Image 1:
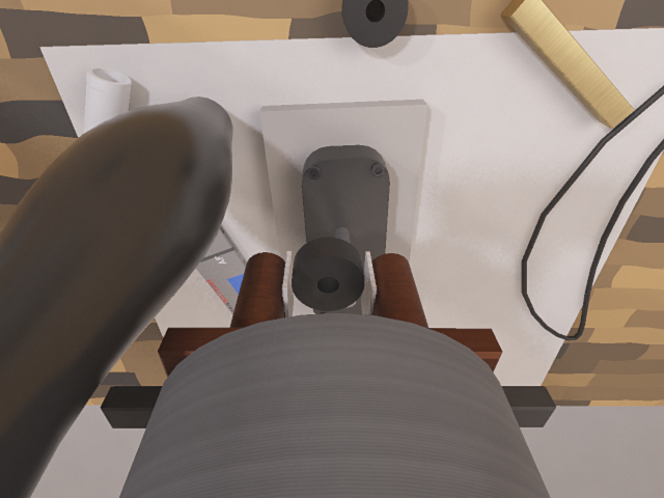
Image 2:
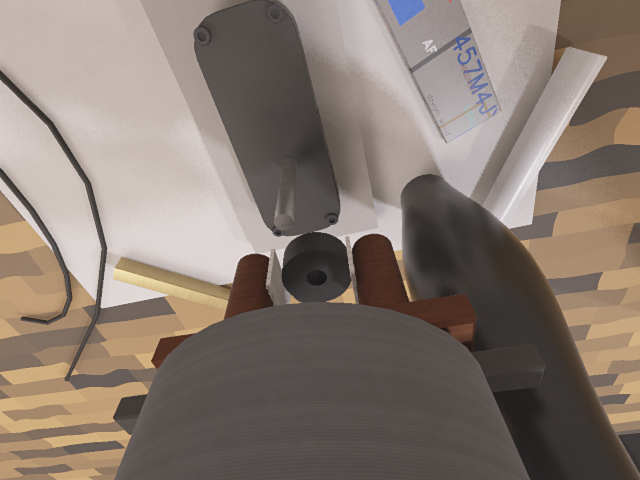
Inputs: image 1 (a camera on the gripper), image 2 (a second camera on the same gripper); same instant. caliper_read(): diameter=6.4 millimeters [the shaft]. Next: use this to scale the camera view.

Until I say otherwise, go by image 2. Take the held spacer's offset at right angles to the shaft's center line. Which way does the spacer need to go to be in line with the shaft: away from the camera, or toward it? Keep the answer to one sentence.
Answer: It needs to go toward the camera.
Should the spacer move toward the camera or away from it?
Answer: toward
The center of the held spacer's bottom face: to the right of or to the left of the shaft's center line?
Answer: Right
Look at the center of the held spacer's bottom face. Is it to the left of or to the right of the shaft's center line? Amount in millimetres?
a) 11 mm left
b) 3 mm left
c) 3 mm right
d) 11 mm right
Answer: d
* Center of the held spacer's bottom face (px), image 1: (327, 264)
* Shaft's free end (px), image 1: (347, 301)
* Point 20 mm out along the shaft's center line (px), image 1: (350, 344)
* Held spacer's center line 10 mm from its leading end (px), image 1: (328, 284)
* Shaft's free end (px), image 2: (283, 222)
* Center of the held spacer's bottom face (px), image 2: (316, 258)
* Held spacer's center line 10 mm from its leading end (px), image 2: (316, 277)
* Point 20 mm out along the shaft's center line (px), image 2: (279, 261)
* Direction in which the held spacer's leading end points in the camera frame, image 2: [-0.01, -0.59, 0.81]
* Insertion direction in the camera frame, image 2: [-0.01, -0.59, 0.81]
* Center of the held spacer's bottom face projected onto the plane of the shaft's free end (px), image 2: (316, 258)
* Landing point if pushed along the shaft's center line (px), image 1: (327, 264)
